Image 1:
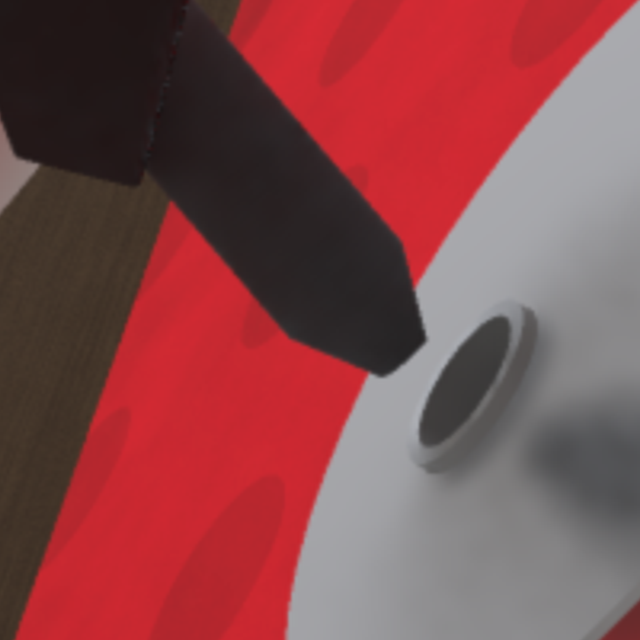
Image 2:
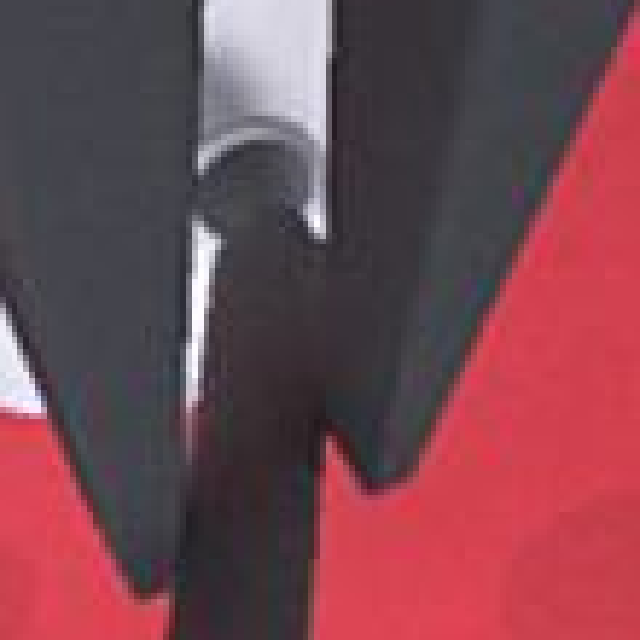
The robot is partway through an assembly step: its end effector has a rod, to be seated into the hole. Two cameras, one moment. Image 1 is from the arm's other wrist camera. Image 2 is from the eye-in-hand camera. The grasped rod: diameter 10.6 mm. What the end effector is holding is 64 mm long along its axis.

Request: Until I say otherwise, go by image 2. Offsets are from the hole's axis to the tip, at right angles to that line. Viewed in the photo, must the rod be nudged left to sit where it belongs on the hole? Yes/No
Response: Yes
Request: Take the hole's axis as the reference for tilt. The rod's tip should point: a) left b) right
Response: a
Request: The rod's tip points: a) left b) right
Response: b
